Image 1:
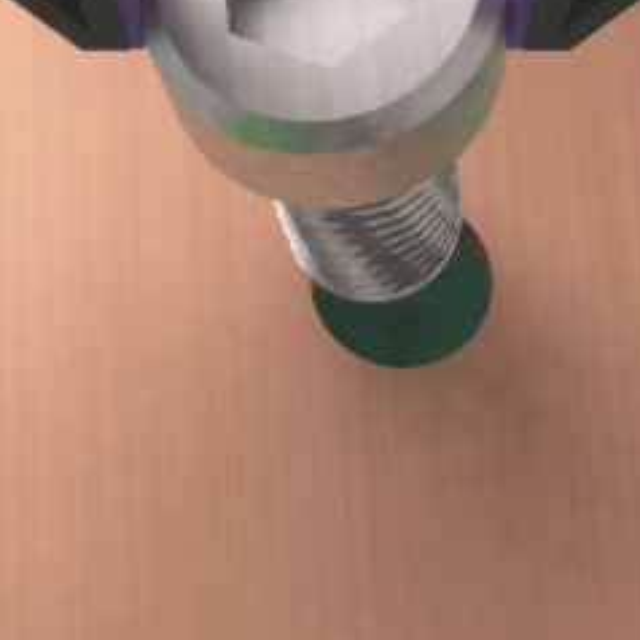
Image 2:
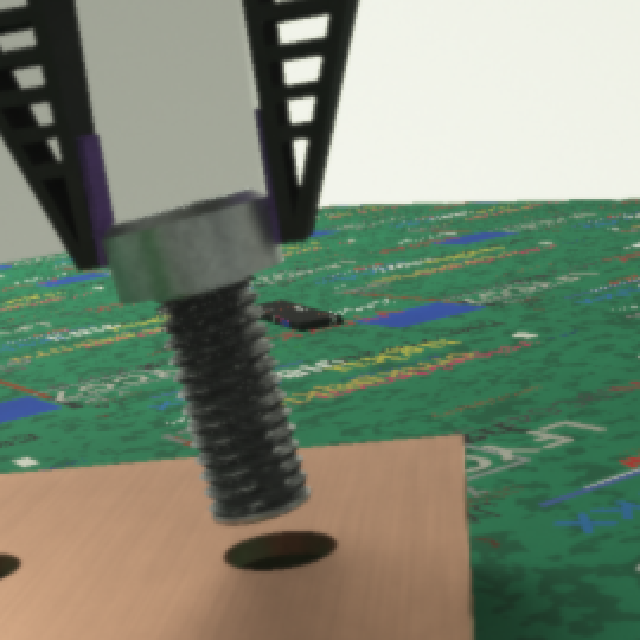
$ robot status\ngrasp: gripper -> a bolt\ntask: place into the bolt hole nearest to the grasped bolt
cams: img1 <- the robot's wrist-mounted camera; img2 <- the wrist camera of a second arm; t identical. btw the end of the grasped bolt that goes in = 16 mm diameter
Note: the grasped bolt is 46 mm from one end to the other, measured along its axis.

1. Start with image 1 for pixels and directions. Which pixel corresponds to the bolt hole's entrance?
[401, 280]
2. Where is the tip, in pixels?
[375, 223]
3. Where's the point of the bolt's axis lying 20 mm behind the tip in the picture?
[354, 134]
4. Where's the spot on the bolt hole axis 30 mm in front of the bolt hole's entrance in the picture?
[425, 153]
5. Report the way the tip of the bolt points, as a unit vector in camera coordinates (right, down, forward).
[0.11, 0.27, 0.96]
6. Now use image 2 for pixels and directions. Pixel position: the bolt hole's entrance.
[280, 549]
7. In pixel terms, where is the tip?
[262, 508]
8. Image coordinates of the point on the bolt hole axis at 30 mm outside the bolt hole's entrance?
[254, 352]
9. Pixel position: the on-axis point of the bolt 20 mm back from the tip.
[228, 381]
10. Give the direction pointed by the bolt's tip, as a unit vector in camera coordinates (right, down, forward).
[0.25, 0.95, 0.19]
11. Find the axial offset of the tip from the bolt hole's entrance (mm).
5.5
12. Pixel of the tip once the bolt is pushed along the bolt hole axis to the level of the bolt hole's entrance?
[266, 543]
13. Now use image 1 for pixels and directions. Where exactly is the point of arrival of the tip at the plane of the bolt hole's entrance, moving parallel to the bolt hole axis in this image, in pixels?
[372, 244]
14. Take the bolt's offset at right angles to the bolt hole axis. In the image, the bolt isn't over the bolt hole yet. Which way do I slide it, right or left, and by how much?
Right, 3.2 mm
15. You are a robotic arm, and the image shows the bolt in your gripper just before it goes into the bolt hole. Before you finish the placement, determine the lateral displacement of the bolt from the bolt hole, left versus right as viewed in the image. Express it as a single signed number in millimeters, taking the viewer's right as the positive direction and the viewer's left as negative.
-3.2 mm
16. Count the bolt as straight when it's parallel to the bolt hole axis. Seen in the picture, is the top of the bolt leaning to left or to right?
left
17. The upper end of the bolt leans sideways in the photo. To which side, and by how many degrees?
Left, 7°
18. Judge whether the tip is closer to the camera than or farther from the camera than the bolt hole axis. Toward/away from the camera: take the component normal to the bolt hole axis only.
Farther
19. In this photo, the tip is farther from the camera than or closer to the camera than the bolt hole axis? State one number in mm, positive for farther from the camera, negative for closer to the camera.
3.0
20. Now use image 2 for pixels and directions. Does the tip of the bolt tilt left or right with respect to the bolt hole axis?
Right
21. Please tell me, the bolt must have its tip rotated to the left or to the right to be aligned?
To the left.
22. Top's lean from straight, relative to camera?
2° away from the camera.
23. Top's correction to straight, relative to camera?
2° toward the camera.
